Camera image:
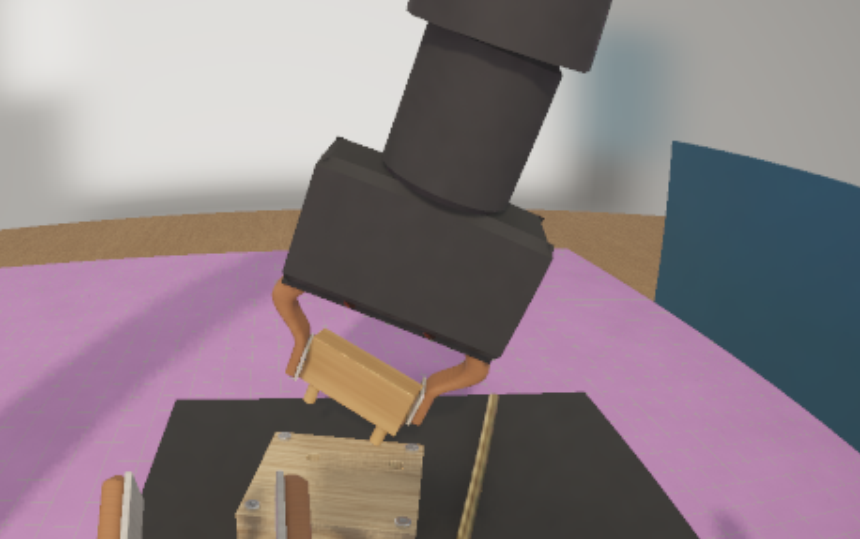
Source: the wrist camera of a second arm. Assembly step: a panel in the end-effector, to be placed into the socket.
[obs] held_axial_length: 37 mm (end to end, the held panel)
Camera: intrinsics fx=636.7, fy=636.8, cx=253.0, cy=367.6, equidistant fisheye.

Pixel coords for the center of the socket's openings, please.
(354, 460)

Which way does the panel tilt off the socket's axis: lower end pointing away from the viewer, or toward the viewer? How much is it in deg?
Away, 11.6°

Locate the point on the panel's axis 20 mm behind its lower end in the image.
(355, 389)

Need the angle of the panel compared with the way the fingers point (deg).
0.0°

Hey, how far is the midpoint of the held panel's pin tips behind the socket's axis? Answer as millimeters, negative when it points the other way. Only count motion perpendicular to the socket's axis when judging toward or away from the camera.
22.5

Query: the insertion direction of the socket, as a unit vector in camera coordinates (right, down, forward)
[0.05, 0.91, 0.41]

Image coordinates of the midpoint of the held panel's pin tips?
(341, 421)

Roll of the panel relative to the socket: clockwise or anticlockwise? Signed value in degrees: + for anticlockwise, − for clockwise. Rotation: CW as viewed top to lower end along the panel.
-17.2

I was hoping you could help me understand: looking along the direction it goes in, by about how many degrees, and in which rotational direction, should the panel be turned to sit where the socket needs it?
17.2° counterclockwise

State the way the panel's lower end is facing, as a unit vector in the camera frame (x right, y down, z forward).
[-0.24, 0.76, 0.60]

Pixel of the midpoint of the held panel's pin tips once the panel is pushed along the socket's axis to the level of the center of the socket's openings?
(341, 435)

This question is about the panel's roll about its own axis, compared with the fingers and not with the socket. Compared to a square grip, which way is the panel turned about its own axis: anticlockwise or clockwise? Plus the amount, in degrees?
Clockwise, 17.2°

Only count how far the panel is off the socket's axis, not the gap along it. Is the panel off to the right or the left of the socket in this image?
The left

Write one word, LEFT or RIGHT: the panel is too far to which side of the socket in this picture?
LEFT

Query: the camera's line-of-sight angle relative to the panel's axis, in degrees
51.5°

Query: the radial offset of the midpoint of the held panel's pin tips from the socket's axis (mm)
23.4 mm
